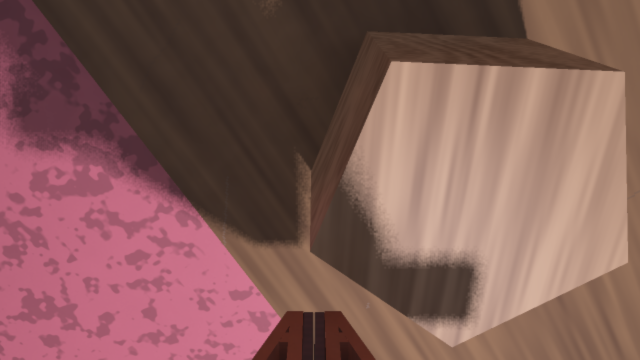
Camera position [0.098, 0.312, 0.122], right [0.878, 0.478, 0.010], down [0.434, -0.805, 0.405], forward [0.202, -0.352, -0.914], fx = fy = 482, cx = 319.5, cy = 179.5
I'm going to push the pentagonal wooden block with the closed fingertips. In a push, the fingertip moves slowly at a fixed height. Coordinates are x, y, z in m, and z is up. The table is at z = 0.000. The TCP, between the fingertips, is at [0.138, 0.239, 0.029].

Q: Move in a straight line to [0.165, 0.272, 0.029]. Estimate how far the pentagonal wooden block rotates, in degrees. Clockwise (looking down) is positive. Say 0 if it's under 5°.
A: -37
